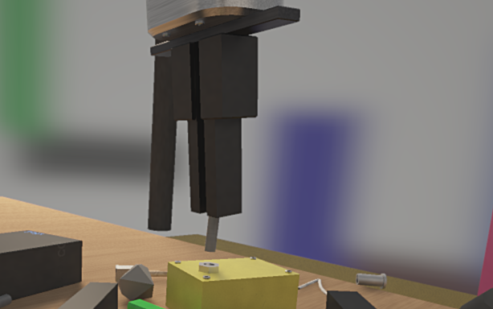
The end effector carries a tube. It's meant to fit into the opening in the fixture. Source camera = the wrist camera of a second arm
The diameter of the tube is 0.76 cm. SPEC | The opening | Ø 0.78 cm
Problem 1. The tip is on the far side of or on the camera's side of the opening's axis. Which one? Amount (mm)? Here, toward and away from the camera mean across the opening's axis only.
Can't tell exactly from this view: somewhere between 7.0 mm to the camera's side and 7.0 mm to the far side. I'd look again from closer, or from another side.
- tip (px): (209, 251)
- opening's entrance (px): (208, 264)
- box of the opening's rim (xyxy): [203, 263, 214, 265]
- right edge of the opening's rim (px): (214, 264)
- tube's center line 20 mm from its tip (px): (213, 222)
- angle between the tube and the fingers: 10.3°
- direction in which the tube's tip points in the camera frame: [-0.11, 0.98, 0.16]
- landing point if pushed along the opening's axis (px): (209, 264)
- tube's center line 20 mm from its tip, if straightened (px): (211, 221)
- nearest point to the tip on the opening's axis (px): (209, 251)
